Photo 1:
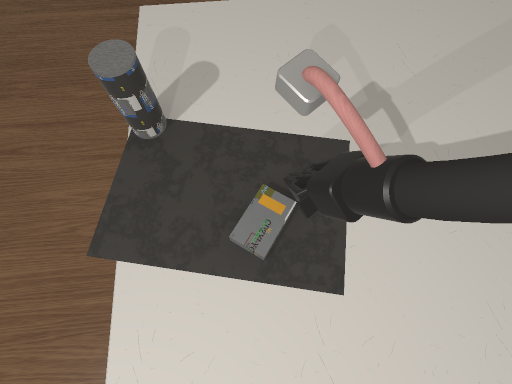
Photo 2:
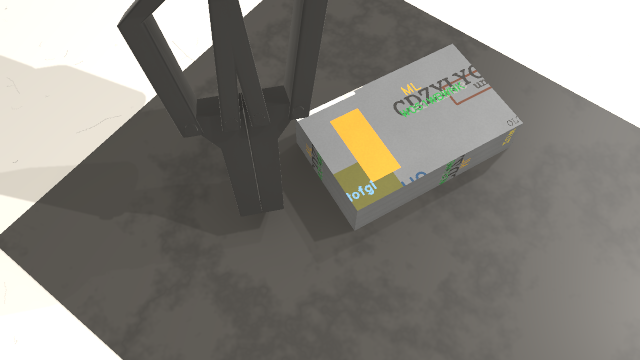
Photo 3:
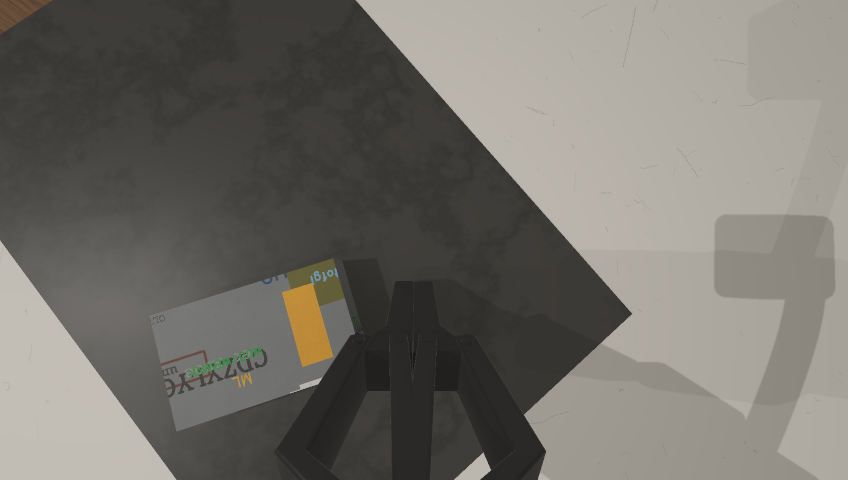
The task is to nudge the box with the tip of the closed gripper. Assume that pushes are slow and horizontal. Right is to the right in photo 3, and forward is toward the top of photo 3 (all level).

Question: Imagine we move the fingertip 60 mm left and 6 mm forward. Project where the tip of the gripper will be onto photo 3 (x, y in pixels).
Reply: (291, 286)

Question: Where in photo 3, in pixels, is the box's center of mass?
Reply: (267, 338)

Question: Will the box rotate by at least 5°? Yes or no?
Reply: Yes
